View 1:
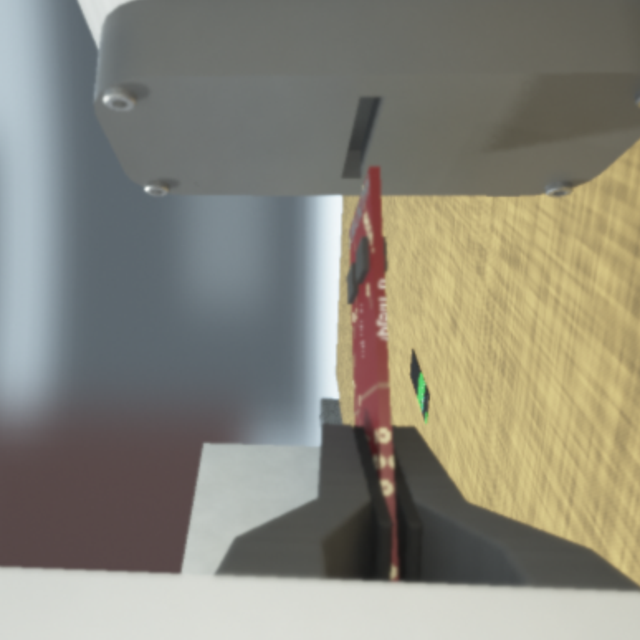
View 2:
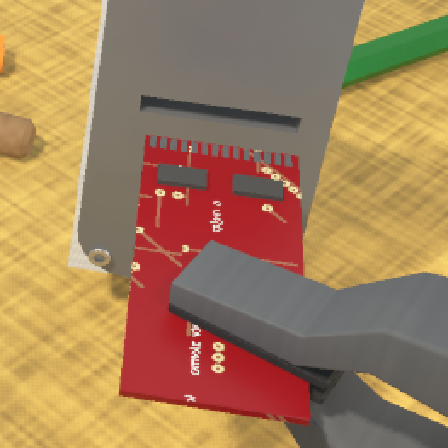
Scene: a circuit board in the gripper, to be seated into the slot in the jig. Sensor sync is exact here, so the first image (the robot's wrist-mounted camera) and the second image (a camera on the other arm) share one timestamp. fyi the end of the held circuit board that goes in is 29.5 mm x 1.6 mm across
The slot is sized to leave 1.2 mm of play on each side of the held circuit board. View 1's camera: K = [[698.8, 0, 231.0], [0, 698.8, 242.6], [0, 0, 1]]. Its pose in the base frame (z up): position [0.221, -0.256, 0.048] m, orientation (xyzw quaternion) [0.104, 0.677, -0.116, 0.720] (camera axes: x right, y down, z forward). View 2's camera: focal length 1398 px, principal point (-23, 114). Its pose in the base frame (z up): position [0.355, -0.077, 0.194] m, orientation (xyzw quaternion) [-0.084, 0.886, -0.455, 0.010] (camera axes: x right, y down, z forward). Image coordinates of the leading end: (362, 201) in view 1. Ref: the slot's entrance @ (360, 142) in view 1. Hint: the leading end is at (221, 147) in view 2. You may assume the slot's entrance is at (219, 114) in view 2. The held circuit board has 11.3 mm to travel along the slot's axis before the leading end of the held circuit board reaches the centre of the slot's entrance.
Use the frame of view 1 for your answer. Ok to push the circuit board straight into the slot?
Yes. It's lined up and straight, so guide it straight in.
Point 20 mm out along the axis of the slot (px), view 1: (364, 251)
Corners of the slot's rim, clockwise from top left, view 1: (359, 96), (385, 96), (361, 178), (341, 178)
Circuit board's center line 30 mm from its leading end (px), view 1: (369, 380)
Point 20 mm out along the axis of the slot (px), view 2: (217, 174)
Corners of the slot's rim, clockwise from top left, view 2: (141, 95), (301, 117), (297, 133), (139, 111)
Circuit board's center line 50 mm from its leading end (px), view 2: (216, 326)
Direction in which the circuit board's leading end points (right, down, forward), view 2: [0.16, -0.57, 0.80]
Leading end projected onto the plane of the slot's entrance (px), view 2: (222, 114)
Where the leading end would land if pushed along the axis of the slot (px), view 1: (360, 141)
